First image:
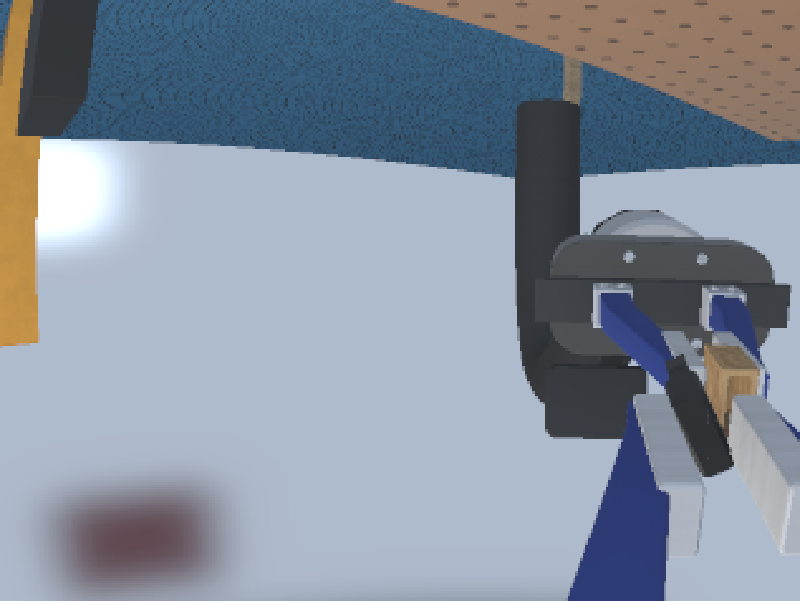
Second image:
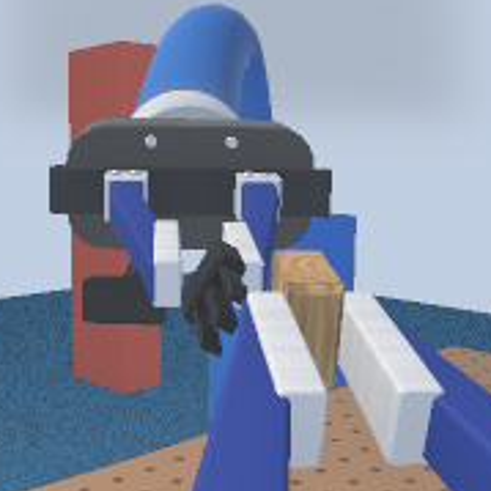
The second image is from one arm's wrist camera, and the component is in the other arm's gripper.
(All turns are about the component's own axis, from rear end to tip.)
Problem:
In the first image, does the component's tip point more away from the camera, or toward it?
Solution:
Away

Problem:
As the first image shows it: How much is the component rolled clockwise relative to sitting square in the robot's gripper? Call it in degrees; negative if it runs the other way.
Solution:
-28

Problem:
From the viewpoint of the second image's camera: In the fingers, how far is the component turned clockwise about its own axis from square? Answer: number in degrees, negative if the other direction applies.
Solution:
28

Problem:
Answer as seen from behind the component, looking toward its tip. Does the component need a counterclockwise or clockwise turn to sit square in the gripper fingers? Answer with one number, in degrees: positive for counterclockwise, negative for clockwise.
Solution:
-28
